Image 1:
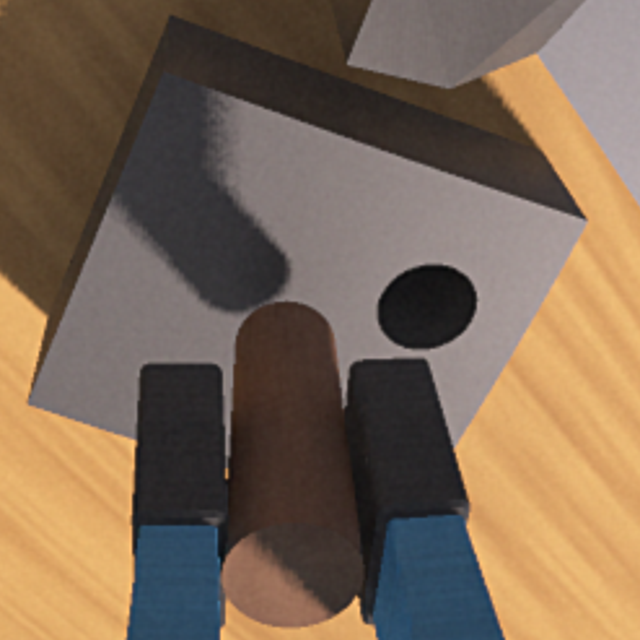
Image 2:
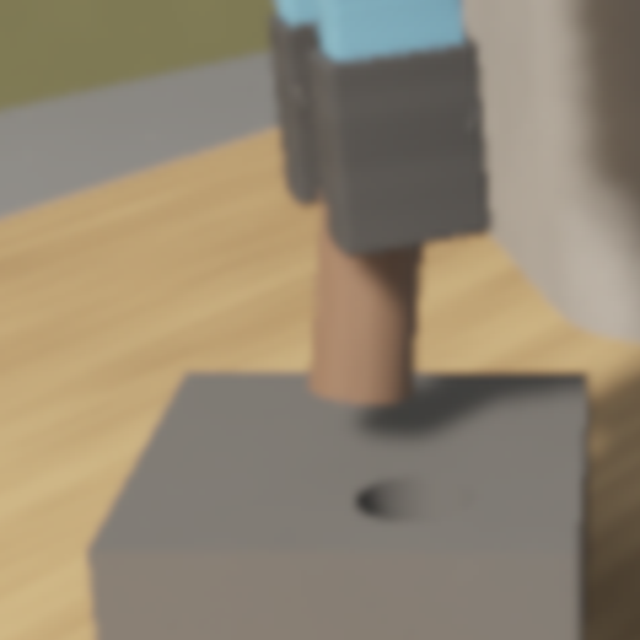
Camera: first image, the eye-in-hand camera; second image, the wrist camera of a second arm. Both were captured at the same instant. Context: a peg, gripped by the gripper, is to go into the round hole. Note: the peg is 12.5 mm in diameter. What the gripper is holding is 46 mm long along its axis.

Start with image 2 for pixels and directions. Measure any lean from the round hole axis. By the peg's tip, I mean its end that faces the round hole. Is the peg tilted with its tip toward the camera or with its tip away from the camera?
It's tilted 4.2° with its tip toward the camera.
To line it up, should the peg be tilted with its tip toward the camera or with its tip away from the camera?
Tilt it 4.2° with its tip away from the camera.
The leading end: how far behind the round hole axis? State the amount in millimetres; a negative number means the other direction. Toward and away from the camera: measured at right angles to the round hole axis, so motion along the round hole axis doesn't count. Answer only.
18
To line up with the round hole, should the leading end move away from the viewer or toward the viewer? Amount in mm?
18 mm toward
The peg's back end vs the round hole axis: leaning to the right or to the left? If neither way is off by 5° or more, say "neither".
right
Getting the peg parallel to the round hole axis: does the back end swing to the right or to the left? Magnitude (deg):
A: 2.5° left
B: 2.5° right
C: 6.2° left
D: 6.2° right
C
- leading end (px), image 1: x=285, y=345
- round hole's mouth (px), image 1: x=427, y=308
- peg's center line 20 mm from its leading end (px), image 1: x=288, y=427
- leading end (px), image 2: x=361, y=389
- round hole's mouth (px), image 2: x=414, y=499
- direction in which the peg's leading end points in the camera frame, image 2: [-0.08, 0.96, 0.28]
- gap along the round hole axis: 7 mm
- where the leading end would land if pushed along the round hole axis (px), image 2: x=363, y=442
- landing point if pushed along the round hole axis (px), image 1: x=282, y=316
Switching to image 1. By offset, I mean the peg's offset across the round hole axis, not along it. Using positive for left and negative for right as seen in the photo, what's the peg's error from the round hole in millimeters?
+19 mm
